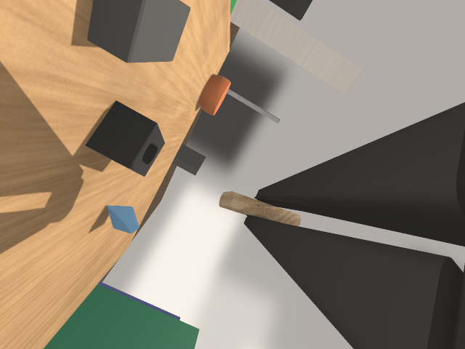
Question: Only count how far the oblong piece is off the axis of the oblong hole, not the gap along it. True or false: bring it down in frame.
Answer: False
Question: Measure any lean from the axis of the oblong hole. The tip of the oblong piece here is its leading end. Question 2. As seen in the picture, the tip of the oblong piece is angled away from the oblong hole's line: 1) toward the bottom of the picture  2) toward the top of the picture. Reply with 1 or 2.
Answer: 1
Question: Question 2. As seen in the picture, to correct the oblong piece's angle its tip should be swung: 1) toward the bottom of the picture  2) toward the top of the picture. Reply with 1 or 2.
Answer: 2
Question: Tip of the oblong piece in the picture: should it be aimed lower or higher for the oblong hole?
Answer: higher
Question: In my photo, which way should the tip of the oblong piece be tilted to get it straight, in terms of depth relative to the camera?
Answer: Away from the camera
